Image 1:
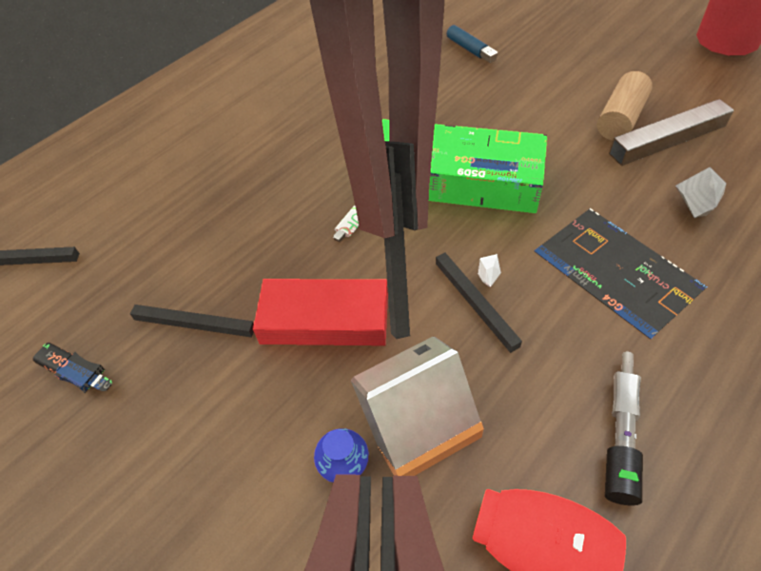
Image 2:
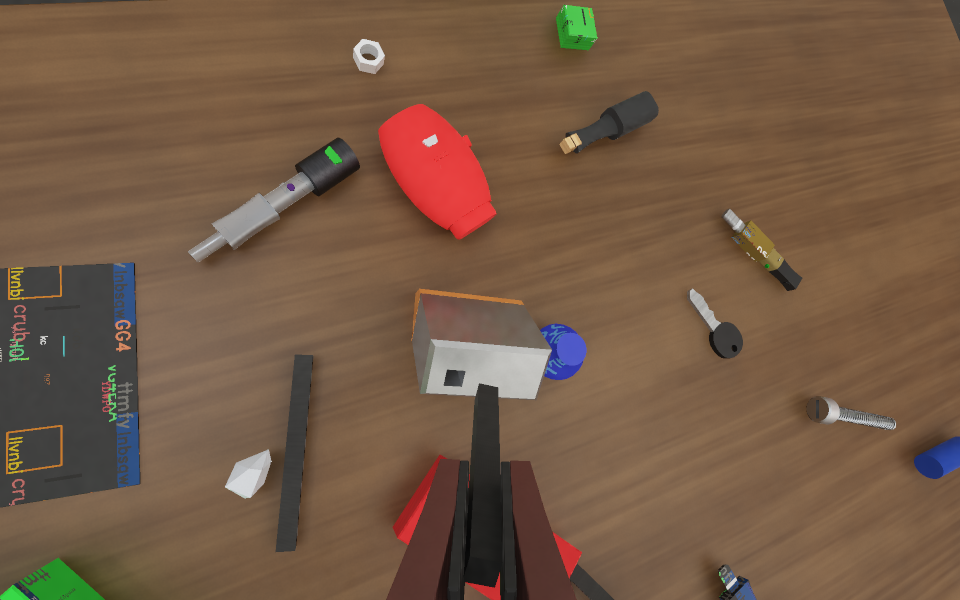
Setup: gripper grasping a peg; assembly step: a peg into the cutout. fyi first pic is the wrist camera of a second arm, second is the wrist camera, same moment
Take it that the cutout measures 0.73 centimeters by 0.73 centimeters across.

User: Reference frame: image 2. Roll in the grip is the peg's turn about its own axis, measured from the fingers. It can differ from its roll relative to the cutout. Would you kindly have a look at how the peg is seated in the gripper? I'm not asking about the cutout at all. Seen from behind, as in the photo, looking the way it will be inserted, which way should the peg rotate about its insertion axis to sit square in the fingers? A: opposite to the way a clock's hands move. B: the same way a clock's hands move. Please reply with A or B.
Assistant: A

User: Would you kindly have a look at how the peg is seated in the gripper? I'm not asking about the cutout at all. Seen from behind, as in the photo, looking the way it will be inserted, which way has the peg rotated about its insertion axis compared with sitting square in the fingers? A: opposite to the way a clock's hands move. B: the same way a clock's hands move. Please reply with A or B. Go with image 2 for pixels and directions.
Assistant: B

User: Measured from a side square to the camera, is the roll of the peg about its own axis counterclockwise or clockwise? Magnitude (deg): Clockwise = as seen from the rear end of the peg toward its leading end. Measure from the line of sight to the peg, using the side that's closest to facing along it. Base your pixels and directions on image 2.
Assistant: Clockwise, 12.2°

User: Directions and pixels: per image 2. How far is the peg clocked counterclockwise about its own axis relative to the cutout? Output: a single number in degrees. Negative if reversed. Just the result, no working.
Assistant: -1.3

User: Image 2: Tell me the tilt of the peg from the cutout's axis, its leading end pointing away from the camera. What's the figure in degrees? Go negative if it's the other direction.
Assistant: +10.6

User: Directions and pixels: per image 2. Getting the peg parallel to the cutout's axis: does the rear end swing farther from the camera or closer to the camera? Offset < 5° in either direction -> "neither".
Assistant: Farther

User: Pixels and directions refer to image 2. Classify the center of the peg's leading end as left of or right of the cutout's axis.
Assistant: Right

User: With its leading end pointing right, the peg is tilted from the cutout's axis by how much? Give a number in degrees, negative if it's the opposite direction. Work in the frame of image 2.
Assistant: +10.5

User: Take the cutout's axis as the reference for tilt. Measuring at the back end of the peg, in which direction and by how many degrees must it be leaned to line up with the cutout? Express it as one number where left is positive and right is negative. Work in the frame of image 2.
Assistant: -10.5°
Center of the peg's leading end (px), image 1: (400, 334)
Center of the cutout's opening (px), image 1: (422, 349)
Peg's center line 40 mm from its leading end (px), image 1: (395, 254)
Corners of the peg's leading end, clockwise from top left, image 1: (390, 333), (404, 330), (410, 336), (396, 339)
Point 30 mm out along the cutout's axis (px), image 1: (403, 296)
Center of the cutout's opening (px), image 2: (454, 378)
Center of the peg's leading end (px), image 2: (486, 393)
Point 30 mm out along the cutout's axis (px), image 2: (468, 430)
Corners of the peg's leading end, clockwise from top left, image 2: (478, 383), (498, 387), (493, 404), (474, 400)
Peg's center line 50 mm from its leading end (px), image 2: (484, 488)
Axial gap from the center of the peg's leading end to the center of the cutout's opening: 14 mm
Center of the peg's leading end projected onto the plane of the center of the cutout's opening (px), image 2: (478, 371)
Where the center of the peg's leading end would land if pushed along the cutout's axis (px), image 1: (409, 360)

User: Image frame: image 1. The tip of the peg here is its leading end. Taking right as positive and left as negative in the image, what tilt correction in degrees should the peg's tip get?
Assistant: 14.9°

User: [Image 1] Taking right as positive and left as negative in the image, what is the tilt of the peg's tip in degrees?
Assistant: -14.9°

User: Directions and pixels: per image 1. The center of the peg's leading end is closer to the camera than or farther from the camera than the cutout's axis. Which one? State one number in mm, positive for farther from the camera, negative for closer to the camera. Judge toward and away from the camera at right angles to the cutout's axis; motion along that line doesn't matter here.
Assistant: -6

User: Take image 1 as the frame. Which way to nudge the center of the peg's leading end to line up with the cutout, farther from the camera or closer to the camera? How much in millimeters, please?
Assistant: Farther, 6 mm
